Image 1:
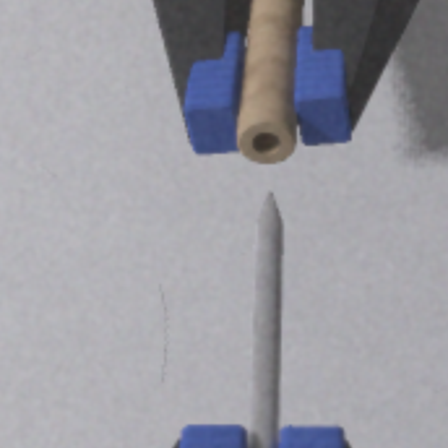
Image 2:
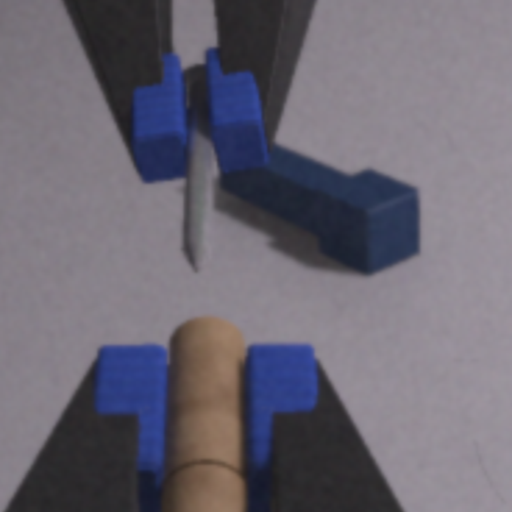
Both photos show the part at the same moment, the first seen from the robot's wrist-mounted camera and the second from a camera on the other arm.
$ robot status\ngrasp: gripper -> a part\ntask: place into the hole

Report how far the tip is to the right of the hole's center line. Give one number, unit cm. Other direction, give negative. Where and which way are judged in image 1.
0.10
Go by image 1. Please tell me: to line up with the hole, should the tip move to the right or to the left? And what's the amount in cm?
0.10 cm left
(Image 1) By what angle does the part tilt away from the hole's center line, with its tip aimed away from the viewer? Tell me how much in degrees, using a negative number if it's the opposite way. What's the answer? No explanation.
-10
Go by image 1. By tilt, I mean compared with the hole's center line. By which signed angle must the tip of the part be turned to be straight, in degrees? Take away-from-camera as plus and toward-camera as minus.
+10°
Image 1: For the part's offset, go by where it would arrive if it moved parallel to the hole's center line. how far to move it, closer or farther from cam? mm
farther, 1.2 mm
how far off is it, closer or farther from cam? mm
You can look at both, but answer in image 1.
closer, 1.2 mm
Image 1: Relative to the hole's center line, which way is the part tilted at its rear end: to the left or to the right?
Right
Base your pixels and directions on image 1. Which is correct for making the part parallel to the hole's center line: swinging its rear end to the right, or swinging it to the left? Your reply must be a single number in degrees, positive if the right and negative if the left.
-2
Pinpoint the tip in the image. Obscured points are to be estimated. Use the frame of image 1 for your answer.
(270,192)
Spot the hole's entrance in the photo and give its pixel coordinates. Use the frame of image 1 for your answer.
(266,143)
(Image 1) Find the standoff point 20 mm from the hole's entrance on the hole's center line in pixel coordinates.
(257,255)
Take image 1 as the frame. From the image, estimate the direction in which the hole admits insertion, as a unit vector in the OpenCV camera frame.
[-0.02, -0.62, 0.79]
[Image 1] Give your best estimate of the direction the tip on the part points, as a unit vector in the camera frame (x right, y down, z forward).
[-0.04, -0.74, 0.67]
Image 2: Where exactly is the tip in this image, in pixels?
(196,270)
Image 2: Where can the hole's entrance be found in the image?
(206,343)
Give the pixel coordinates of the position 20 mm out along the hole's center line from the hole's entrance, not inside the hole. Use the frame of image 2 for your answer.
(208,223)
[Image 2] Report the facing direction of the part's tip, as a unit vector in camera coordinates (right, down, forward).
[0.09, 0.34, -0.94]
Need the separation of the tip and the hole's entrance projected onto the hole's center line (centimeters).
1.04
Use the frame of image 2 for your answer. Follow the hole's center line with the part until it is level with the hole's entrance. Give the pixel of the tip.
(194,335)
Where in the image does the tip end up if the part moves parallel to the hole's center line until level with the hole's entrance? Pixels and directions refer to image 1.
(274,136)
